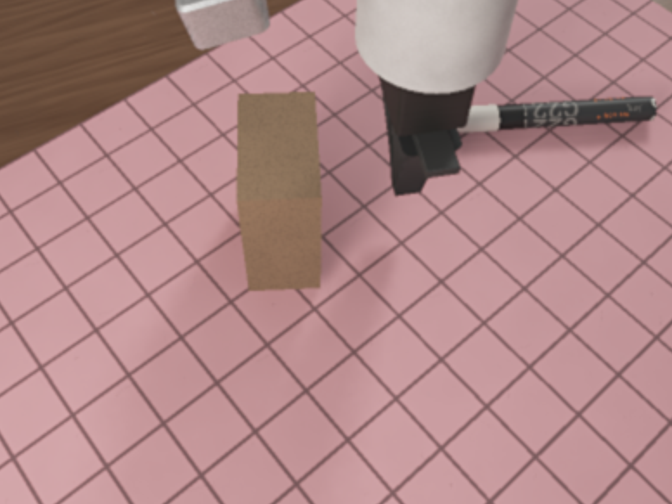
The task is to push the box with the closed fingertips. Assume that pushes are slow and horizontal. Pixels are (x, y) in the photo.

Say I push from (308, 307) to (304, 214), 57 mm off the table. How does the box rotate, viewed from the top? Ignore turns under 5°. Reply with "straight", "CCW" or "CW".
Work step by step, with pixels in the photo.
In the photo, it goes mostly up.
The center of mass is at (280, 194). Projected to the push's height, it's at (280, 181).
The push's line passes right of the center of mass.
Pushing up, right of the center of mass, turns it counterclockwise.
Answer: CCW
